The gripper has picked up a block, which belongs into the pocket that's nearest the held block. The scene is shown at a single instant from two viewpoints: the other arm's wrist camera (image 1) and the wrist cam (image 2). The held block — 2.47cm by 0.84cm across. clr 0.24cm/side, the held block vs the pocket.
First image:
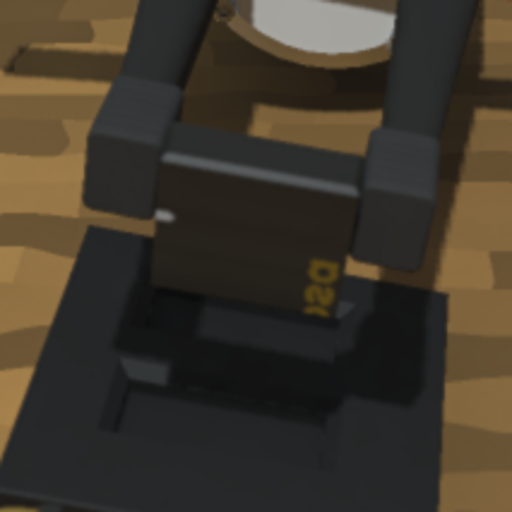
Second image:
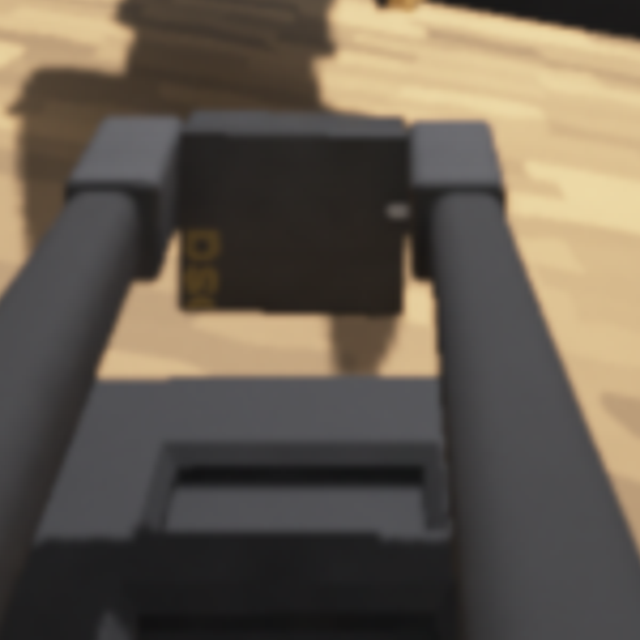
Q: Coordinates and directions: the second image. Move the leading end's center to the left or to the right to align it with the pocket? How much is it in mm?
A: 0 mm
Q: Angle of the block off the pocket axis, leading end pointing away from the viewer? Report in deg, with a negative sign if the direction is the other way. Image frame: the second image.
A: -5.2
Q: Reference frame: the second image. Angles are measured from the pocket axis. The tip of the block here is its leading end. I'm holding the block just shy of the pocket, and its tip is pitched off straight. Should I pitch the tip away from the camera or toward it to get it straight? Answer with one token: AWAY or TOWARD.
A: AWAY
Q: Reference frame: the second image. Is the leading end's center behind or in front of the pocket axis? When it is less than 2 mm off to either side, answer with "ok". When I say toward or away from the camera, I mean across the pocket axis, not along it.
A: ok
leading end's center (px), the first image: (247, 286)
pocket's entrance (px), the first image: (224, 413)
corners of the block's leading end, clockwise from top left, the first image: (166, 255), (335, 285), (330, 317), (157, 286)
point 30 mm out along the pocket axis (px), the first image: (253, 233)
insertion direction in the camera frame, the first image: [-0.16, 0.71, 0.69]
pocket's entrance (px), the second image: (296, 483)
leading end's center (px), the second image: (293, 303)
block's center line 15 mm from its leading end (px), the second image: (295, 170)
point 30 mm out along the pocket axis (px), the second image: (295, 232)
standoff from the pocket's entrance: 22 mm
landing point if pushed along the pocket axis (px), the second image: (294, 484)
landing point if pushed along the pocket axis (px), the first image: (226, 413)
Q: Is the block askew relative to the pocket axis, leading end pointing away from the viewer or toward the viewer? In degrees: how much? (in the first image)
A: 5.3 degrees away
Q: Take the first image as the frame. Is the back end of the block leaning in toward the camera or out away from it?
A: toward
